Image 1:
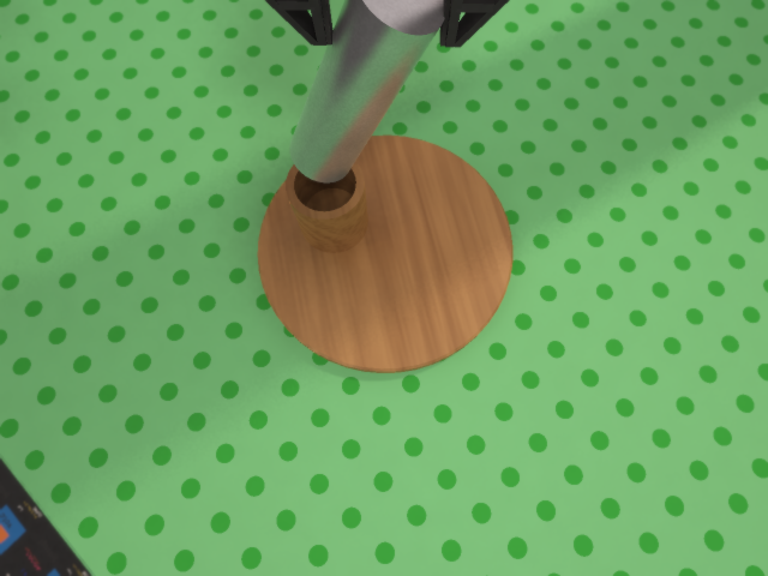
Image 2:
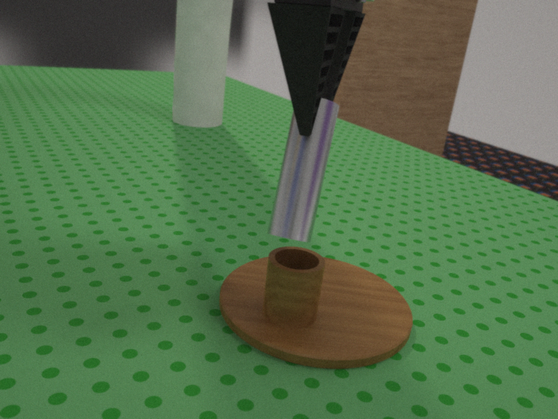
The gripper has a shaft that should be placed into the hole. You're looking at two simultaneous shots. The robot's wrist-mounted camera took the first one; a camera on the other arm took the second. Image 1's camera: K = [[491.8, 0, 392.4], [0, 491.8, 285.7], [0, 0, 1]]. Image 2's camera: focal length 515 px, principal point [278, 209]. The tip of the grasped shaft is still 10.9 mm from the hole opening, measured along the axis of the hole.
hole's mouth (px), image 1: [325, 183]
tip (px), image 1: [321, 154]
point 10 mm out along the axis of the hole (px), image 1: [321, 169]
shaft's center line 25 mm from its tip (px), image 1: [342, 112]
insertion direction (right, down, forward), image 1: [-0.01, 0.31, 0.95]
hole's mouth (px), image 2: [296, 258]
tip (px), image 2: [288, 237]
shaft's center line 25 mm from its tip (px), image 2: [298, 190]
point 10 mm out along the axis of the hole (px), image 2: [299, 241]
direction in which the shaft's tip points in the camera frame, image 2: [-0.21, 0.98, -0.01]
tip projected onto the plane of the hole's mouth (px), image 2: [286, 256]
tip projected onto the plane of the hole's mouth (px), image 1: [325, 170]
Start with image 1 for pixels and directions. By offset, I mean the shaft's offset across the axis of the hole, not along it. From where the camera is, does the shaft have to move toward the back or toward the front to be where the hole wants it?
front
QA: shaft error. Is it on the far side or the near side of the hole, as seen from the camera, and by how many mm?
Far side, 5.5 mm
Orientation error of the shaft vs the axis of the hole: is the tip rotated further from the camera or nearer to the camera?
further
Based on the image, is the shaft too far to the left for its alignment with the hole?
No
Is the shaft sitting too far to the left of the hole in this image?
No
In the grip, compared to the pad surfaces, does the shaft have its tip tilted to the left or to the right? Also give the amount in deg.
23° left
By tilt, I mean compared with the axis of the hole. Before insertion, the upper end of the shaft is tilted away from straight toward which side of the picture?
Right
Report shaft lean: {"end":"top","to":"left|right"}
{"end":"top","to":"right"}
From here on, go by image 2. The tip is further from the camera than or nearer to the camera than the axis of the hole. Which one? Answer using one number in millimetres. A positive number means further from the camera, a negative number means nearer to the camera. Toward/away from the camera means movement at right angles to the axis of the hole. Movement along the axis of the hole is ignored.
0.9
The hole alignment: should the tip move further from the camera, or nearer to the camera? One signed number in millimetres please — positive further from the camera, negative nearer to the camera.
-0.9
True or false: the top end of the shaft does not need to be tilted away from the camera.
True
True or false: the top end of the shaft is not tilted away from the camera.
False
